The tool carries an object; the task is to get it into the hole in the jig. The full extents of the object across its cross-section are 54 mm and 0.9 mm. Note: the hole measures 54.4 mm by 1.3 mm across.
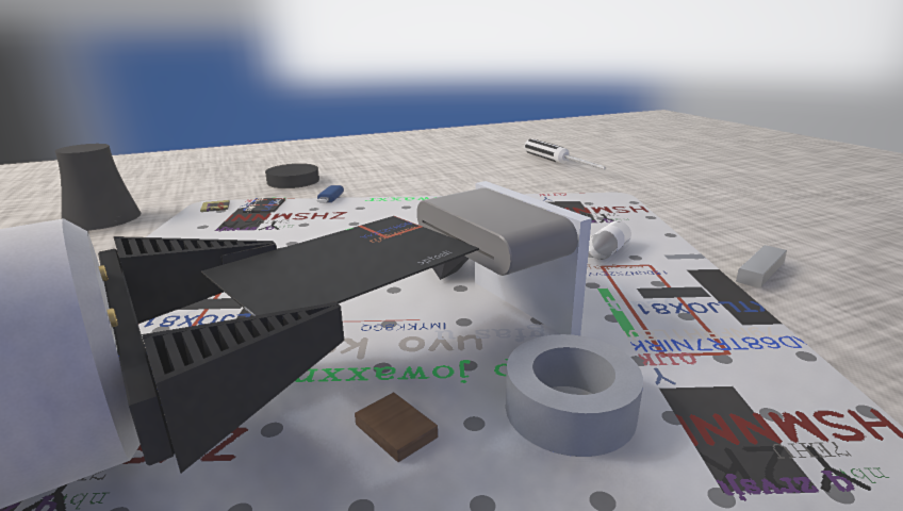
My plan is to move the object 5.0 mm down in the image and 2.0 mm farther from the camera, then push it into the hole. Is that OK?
No. Tilt the object's tail end 4° up in the image and 8° farther from the camera, pivoting on its tip. Then make that move, and slide it straight in.
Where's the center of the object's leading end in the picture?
[433, 231]
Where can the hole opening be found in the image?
[455, 238]
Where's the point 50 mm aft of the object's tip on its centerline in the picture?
[329, 265]
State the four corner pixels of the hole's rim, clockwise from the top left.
[423, 220], [492, 256], [492, 259], [423, 223]
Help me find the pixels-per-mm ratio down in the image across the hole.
2.3
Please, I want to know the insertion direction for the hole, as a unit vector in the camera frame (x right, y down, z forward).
[0.83, -0.23, 0.51]
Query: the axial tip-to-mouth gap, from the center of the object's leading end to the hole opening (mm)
10.7 mm
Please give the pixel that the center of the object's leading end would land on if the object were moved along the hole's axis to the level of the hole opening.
[454, 226]
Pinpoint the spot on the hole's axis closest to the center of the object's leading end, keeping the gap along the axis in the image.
[434, 243]
